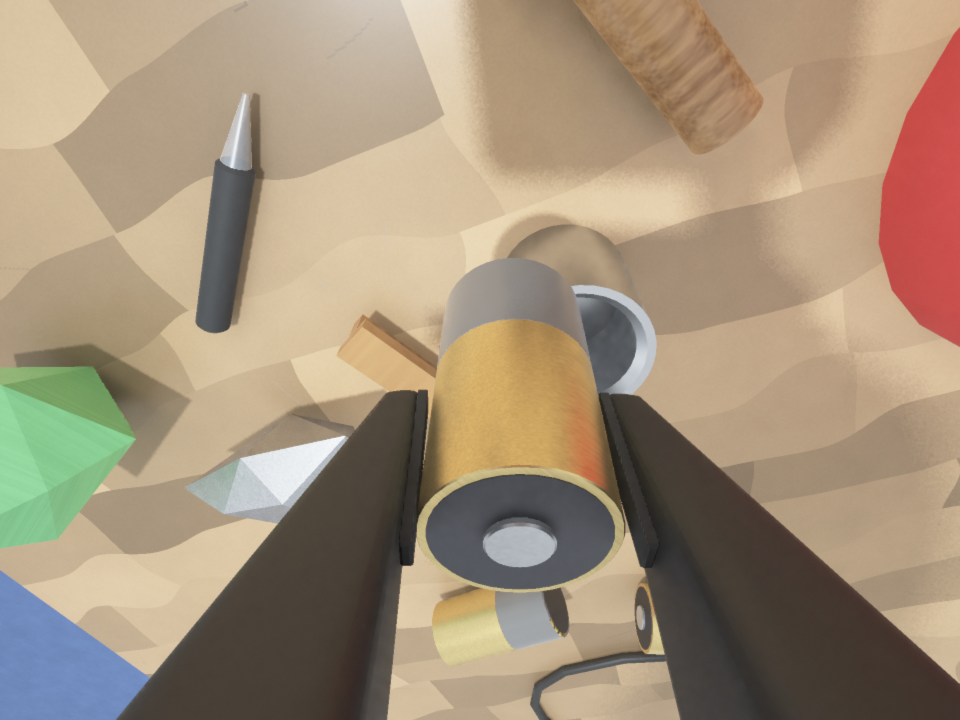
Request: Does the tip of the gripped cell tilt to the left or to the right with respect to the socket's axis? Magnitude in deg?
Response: 0 degrees

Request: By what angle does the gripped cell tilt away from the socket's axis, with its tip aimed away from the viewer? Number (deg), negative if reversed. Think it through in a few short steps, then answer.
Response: If it were straight, the gripped cell would be seen about 30° from end-on
It's seen about 33° from end-on
Its rear end leans 33 - 30 = 3° away from the viewer, so its tip points toward the viewer
Answer: -3

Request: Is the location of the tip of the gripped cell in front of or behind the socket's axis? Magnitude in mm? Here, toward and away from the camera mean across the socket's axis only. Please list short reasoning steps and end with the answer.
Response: Tip at (511, 317), socket at (576, 355)
Gap along the axis ≈ 12.3 mm
Pushed straight in, it lands at (510, 288)
Its miss has a component of 75.3 px toward the viewer
Scale that way ≈ 3.91 px/mm
Offset = 75.3 / 3.91 = 19.3 mm
Answer: in front, 19.3 mm

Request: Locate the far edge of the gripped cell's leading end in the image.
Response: (520, 369)

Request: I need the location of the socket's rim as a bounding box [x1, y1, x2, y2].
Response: [516, 302, 638, 402]

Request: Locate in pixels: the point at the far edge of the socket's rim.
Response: (581, 402)

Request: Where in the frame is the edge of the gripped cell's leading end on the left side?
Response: (446, 326)

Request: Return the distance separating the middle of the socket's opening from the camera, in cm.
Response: 13.0 cm

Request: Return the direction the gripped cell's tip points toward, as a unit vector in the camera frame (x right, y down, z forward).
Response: [0.03, -0.61, 0.79]

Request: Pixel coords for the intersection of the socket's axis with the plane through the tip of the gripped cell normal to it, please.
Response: (583, 387)

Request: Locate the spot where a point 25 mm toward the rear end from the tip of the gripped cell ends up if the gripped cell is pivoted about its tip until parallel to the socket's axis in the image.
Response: (514, 396)
